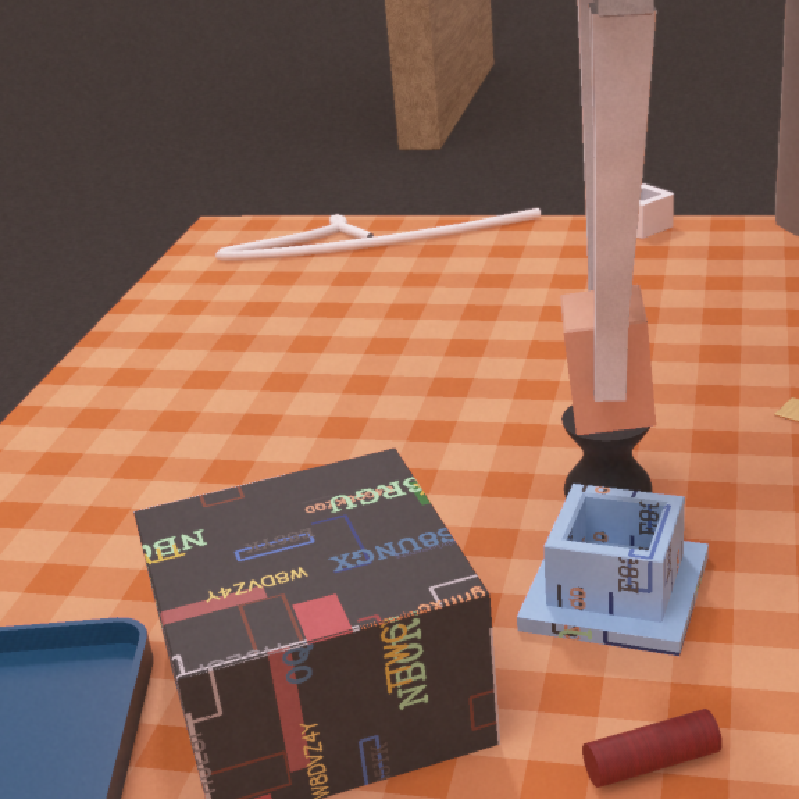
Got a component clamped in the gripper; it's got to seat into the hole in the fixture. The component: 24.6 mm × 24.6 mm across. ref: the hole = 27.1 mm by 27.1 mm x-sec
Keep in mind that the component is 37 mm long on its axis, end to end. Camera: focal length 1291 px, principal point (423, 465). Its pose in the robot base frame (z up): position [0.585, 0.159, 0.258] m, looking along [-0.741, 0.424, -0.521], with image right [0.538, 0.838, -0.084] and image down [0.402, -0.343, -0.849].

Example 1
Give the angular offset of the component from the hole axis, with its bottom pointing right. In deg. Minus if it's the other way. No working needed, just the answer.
5
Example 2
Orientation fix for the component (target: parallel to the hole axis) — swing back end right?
yes
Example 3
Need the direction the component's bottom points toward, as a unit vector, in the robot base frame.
[0.02, 0.09, -1.00]
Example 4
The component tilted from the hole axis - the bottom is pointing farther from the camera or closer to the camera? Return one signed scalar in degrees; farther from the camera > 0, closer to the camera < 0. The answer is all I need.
3
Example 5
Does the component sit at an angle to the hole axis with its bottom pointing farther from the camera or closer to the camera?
farther
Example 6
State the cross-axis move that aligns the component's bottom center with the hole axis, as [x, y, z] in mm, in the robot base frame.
[0.4, 0.3, 0.0]
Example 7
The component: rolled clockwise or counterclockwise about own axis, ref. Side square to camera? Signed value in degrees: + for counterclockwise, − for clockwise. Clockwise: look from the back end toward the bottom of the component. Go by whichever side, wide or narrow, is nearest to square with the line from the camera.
1
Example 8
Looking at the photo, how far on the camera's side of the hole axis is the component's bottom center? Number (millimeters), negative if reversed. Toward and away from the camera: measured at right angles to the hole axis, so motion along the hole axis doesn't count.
-0.1
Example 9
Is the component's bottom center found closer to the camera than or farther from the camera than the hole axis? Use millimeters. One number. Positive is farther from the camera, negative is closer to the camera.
0.1
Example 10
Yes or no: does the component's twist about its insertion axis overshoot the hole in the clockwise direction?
No
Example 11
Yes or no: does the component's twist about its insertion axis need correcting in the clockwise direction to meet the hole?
Yes
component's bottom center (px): (613, 410)
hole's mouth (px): (615, 520)
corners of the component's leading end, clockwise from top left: (574, 396), (646, 387), (654, 426), (578, 435)
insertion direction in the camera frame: [0.08, 0.85, 0.52]
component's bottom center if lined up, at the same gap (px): (614, 411)
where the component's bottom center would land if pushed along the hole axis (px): (614, 520)
